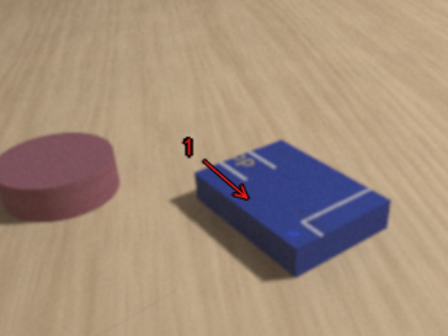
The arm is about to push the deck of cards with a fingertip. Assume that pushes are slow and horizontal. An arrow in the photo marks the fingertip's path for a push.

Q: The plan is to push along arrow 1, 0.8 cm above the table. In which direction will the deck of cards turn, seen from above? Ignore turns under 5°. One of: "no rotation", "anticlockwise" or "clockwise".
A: anticlockwise
